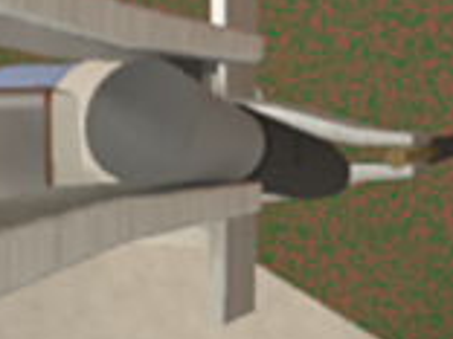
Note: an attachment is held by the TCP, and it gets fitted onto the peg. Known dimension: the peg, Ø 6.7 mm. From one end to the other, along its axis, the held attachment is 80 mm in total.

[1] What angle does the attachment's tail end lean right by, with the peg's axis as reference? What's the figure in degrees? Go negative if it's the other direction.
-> 0.8
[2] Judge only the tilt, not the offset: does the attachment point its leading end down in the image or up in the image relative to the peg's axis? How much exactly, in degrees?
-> down, 8.5°
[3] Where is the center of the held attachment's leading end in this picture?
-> (328, 172)
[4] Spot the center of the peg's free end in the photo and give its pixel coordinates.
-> (395, 158)
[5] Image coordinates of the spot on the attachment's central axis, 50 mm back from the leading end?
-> (239, 147)
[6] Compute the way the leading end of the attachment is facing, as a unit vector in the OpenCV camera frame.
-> [0.19, 0.16, 0.97]
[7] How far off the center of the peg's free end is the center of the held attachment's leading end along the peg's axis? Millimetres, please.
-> Can't tell exactly from nearly end-on: about 48 to 71 mm. A side view would settle it.
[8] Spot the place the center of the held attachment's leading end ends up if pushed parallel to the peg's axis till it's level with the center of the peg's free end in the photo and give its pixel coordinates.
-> (390, 159)
